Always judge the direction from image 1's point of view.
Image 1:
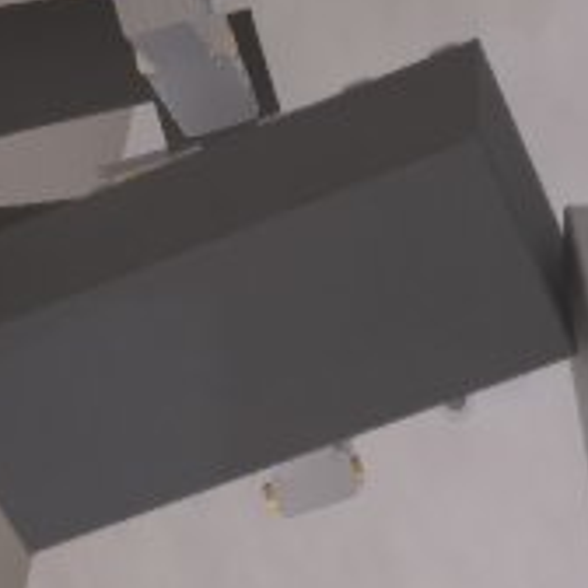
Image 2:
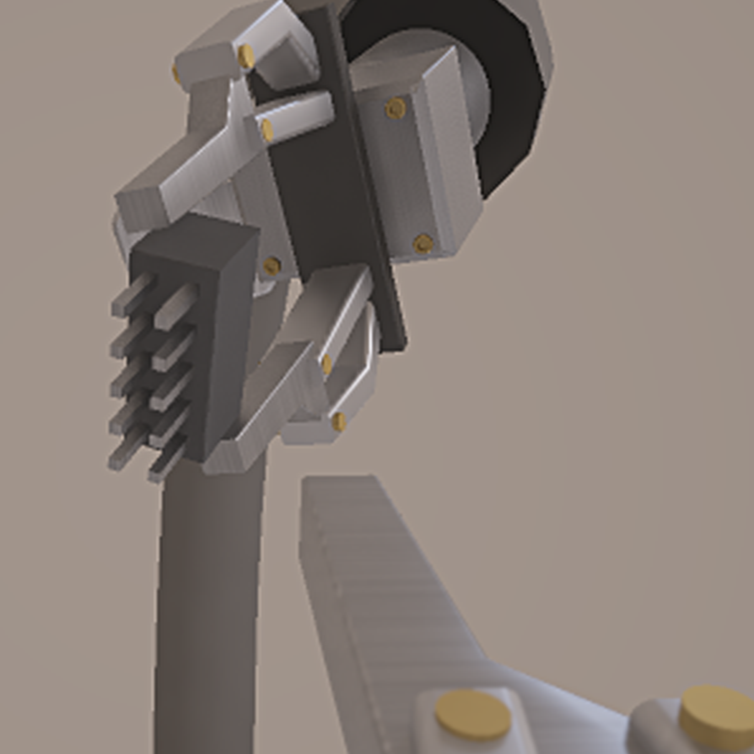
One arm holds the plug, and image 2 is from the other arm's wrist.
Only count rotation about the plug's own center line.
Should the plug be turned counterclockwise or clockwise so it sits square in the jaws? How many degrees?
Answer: 22° clockwise
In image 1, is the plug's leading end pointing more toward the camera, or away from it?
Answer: Away
